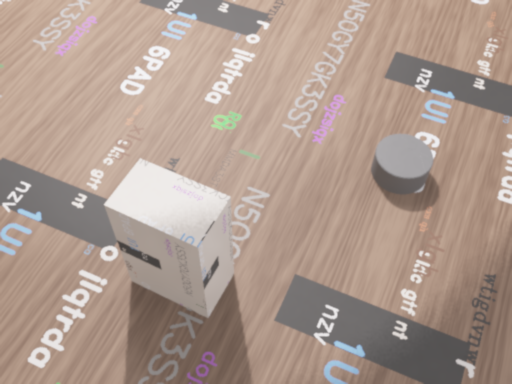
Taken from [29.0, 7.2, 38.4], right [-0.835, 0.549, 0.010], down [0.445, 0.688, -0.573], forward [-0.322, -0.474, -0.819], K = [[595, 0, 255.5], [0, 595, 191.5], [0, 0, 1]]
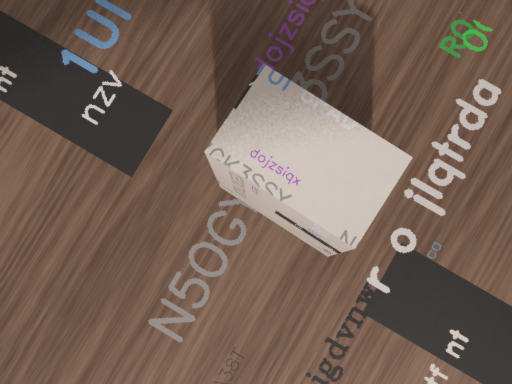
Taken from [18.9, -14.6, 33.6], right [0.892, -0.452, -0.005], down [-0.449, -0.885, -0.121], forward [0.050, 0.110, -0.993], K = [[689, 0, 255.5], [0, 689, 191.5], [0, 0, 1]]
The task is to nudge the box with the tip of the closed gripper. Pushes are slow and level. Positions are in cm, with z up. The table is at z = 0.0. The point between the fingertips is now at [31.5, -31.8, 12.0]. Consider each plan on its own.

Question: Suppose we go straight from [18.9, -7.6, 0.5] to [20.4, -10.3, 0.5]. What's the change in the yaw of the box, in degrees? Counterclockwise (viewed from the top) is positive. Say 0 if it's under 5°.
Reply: 14

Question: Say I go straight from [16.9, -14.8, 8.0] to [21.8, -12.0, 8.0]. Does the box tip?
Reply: Yes

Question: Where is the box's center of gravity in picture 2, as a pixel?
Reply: [300, 174]

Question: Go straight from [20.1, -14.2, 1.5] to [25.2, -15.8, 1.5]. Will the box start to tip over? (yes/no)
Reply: no

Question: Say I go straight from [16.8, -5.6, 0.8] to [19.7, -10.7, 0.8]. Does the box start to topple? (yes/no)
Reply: no
